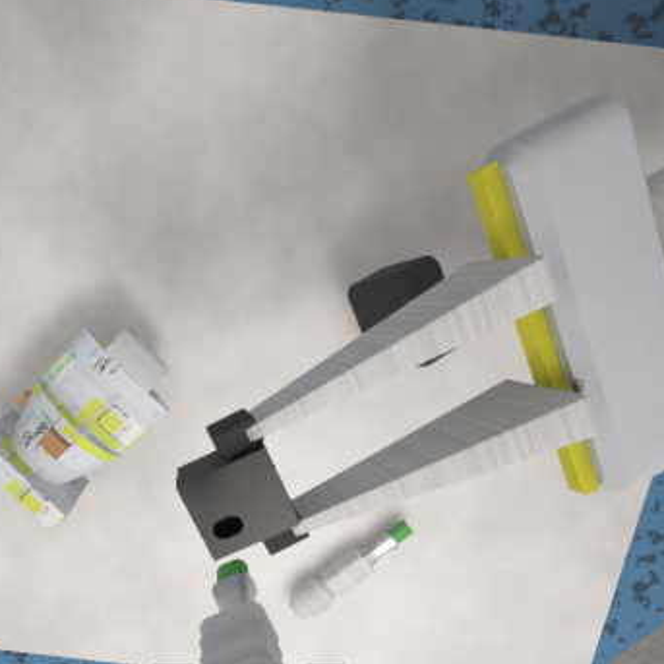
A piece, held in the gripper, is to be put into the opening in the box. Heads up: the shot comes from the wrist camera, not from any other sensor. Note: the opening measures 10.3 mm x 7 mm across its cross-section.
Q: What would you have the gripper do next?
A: It's lined up and straight, so guide it straight in.

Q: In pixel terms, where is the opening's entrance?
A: (228, 527)

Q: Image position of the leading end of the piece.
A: (232, 570)

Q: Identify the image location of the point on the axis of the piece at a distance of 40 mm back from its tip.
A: (242, 661)

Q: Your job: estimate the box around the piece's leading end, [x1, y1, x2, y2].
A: [217, 558, 247, 580]

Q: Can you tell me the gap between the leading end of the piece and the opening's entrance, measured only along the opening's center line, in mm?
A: 28.1 mm

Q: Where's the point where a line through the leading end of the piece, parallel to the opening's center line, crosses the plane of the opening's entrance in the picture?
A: (227, 527)
